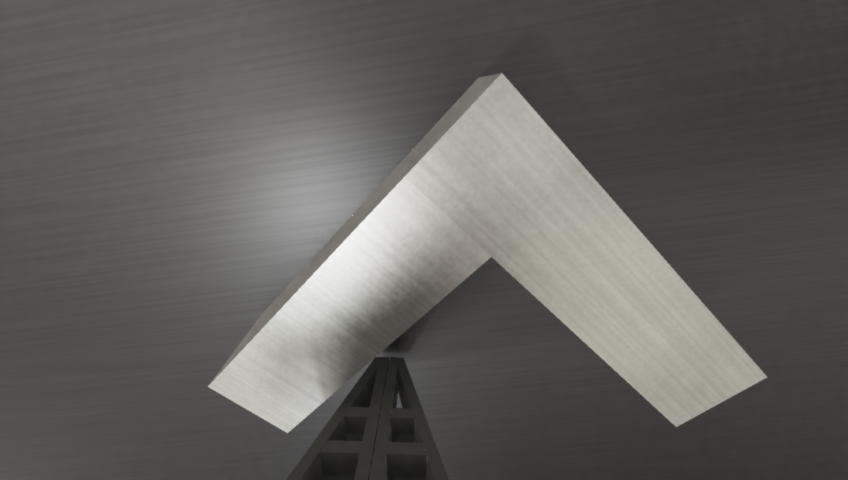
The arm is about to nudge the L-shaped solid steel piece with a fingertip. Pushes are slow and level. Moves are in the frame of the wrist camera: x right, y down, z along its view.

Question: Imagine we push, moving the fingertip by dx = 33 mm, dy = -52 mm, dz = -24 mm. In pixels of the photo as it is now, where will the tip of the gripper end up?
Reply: (524, 178)

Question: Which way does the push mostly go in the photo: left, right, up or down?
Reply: up

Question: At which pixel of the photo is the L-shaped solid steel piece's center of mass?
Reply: (476, 272)

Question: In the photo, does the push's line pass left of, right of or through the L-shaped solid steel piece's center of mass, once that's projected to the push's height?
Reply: Through it

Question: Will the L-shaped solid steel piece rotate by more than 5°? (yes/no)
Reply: no

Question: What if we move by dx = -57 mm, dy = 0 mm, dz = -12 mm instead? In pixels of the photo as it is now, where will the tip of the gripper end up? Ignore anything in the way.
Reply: (169, 385)
